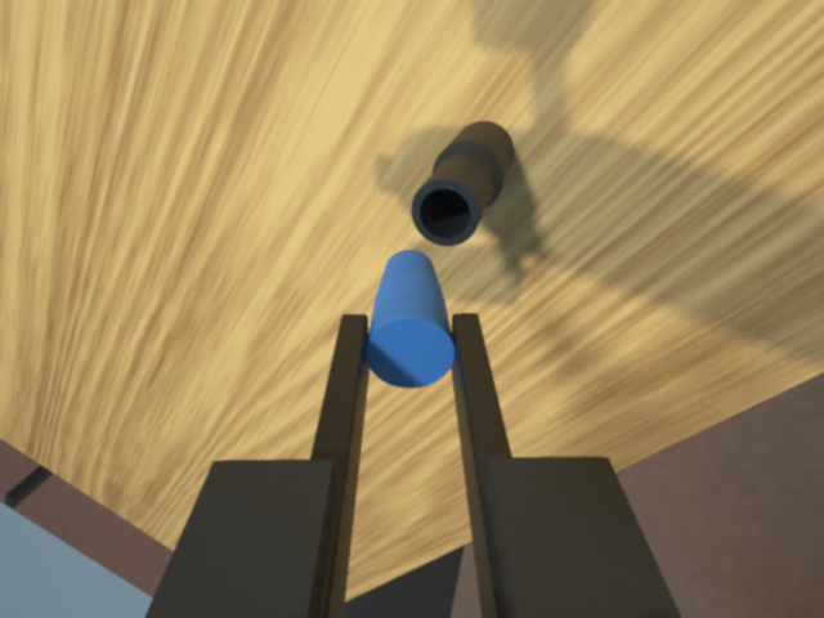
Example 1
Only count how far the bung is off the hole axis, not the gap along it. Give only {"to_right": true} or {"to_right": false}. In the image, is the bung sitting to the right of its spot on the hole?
{"to_right": false}
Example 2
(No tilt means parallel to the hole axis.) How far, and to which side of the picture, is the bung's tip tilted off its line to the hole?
17° to the left
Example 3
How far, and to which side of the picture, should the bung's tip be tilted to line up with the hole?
17° to the right
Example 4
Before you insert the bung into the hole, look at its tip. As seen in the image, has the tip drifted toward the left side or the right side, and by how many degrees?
The left side, 17 degrees
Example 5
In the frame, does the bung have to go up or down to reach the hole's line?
It has to go up in the frame.
